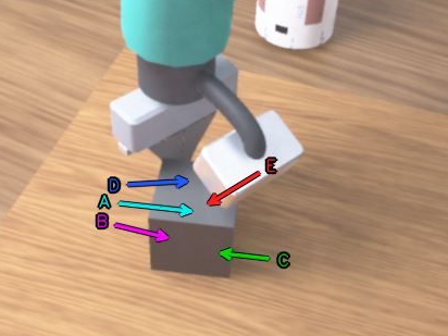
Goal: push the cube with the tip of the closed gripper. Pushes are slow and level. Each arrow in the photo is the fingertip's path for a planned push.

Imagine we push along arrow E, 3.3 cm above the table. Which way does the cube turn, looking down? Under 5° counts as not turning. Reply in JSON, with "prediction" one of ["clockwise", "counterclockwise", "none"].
{"prediction": "none"}
